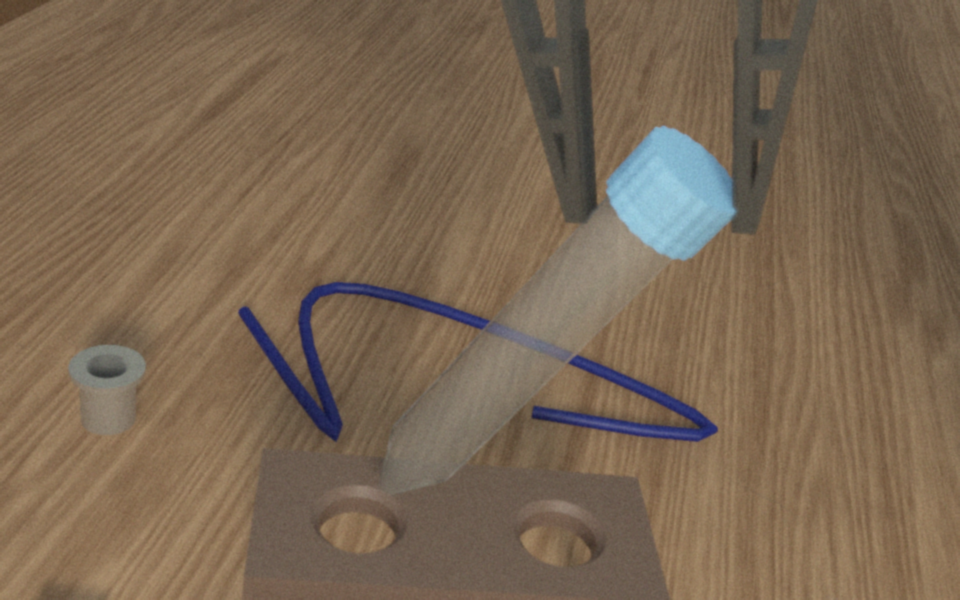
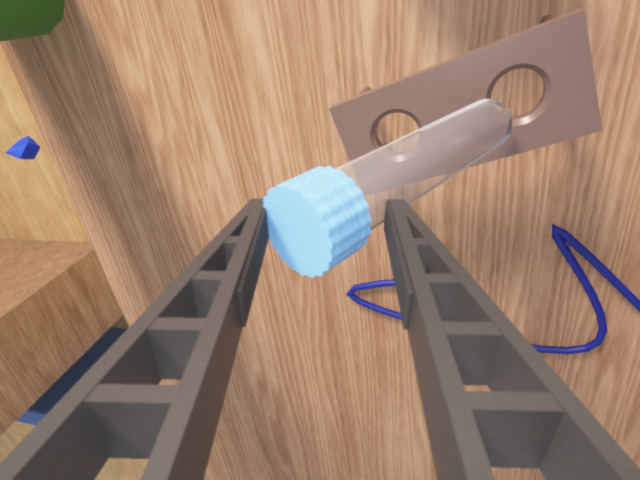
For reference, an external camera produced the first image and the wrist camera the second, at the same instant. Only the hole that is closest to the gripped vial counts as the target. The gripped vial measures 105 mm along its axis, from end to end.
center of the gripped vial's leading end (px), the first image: x=386, y=487
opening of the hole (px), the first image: x=359, y=518
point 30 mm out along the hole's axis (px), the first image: x=373, y=413
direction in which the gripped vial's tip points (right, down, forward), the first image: [-0.57, 0.62, 0.54]
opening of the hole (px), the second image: x=518, y=95
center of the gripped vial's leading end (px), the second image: x=505, y=114
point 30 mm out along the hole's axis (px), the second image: x=527, y=118
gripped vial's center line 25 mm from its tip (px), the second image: x=473, y=132
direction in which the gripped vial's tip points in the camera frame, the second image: [0.68, -0.42, 0.60]
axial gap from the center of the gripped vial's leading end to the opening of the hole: 7.1 mm
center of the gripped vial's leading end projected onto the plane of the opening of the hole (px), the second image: x=504, y=108
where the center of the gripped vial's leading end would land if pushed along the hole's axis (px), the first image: x=383, y=510

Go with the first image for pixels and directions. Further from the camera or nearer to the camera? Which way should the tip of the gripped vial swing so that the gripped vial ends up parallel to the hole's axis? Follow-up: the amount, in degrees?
7° nearer

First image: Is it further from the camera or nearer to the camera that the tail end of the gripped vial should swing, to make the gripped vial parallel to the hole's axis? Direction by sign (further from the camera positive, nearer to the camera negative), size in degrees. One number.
+7

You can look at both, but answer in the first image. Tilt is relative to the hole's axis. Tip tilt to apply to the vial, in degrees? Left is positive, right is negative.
-26°

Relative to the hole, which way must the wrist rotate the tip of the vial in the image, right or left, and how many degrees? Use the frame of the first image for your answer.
Right, 26 degrees

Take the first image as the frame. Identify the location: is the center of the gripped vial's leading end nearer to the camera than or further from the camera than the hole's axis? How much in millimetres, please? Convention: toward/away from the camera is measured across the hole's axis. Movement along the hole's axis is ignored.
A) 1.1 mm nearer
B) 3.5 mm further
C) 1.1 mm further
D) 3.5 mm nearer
B

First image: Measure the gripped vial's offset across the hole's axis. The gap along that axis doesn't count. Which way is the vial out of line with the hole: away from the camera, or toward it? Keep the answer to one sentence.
It is out of line away from the camera.
